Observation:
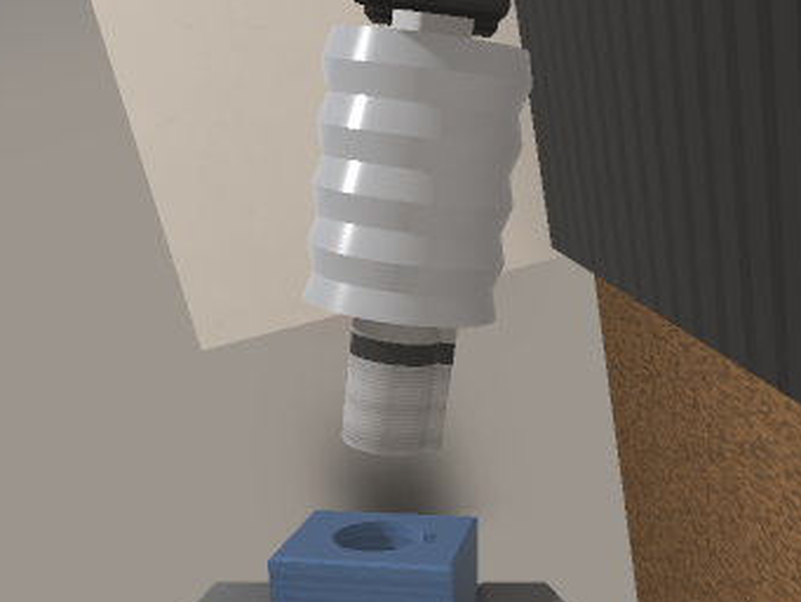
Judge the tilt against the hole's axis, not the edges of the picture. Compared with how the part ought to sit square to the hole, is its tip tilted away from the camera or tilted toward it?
Away from the camera

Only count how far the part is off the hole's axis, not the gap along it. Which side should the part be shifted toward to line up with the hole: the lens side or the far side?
the lens side

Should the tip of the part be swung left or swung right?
It should be swung right.

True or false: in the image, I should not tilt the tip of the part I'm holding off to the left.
True

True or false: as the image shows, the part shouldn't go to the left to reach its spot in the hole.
False
